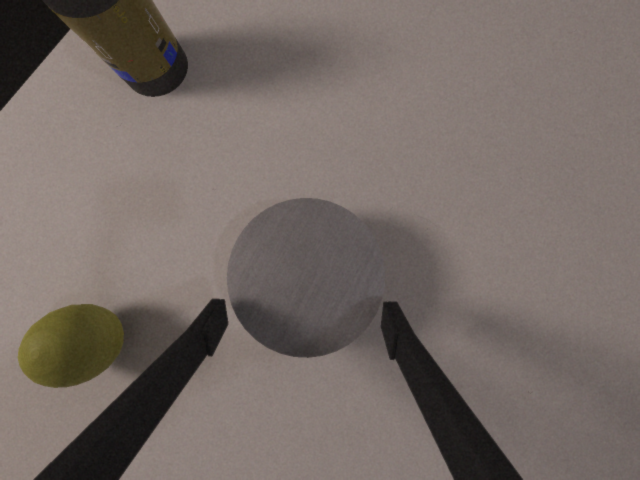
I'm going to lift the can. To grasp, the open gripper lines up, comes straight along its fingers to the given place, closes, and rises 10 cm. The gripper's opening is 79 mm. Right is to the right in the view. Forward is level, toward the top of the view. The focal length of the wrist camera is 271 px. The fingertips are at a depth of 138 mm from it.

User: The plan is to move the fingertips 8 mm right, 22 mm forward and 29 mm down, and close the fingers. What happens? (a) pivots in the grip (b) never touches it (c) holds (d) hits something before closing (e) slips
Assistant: d

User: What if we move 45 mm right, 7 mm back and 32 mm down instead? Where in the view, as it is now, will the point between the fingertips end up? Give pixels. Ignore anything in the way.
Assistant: (379, 317)

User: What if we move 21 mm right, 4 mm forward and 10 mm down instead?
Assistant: (343, 303)

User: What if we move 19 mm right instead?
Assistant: (342, 312)

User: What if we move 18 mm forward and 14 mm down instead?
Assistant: (306, 277)
